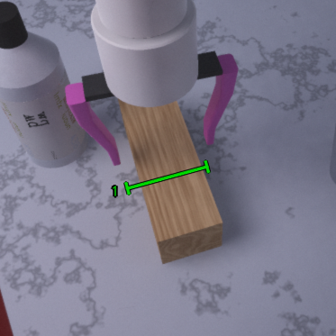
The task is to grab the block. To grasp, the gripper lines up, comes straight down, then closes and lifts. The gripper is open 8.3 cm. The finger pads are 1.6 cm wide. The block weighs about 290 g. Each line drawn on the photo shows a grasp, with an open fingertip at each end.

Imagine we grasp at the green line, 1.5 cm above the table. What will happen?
It's held firmly, and lifts cleanly.
